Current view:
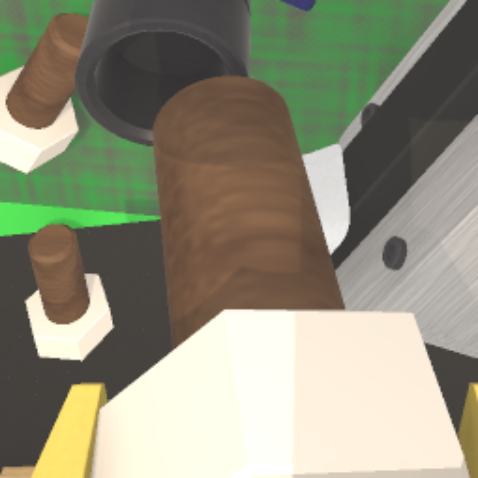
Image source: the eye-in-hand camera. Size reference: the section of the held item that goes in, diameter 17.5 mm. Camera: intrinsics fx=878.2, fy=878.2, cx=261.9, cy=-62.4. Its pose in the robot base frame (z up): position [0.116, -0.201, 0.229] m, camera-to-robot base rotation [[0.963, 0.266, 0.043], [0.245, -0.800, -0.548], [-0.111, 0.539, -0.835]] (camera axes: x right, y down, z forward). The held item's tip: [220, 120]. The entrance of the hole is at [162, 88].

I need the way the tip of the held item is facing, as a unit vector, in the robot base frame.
[-0.27, -0.08, -0.96]

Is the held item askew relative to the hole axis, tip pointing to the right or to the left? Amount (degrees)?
9.7° left

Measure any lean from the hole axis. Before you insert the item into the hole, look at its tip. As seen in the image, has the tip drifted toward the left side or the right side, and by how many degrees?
The left side, 9.7 degrees

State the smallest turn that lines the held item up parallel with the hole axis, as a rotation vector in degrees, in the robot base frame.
[3, -9, 0]

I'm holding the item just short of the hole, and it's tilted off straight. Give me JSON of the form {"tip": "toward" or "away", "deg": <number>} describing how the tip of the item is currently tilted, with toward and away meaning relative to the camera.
{"tip": "away", "deg": 2.0}

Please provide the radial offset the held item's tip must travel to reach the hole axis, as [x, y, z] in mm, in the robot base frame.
[-7.8, -0.3, 0.9]

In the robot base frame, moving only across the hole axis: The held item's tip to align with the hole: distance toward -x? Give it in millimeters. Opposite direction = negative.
+7.8

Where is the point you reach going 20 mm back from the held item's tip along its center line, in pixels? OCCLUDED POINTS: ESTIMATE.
[244, 248]

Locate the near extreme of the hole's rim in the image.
[165, 35]

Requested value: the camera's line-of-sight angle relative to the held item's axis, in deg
44.2

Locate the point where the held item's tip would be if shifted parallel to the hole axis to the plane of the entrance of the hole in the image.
[221, 97]

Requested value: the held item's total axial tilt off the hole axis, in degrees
9.9
